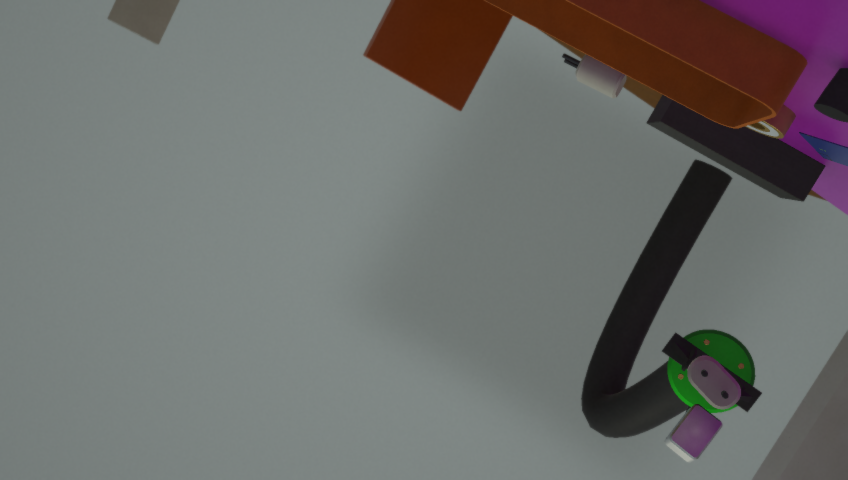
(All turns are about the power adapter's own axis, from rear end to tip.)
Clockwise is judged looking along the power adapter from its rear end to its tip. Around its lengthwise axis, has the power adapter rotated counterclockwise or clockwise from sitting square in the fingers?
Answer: counterclockwise
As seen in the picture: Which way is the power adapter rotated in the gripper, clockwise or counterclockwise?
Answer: clockwise
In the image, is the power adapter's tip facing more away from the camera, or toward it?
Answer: toward
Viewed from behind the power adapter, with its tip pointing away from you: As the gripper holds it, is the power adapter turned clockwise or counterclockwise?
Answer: counterclockwise
